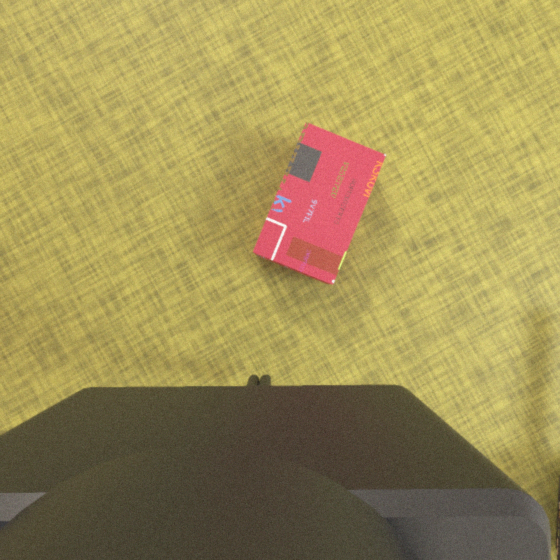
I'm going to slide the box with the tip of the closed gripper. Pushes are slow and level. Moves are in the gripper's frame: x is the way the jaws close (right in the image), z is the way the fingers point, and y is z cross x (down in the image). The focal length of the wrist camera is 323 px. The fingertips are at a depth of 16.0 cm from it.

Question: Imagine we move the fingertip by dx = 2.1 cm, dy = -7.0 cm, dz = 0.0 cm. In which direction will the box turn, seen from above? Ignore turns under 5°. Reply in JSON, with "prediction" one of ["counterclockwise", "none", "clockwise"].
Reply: {"prediction": "none"}

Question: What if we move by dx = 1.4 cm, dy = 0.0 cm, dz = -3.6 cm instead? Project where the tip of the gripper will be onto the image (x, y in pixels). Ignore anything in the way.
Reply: (291, 413)

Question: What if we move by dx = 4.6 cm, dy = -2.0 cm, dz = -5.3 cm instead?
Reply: (389, 374)
